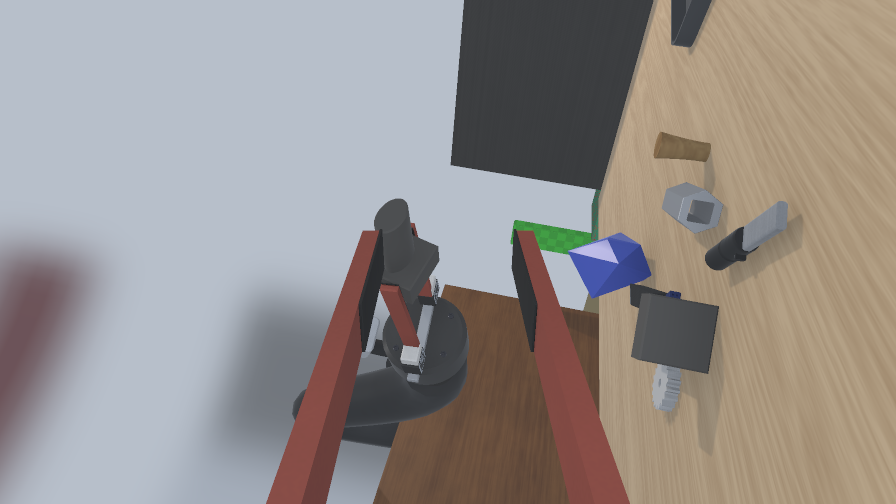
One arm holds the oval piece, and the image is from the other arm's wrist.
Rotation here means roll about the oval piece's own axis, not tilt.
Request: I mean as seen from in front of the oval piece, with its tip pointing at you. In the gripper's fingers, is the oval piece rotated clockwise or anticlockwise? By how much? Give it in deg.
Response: 17.7° clockwise
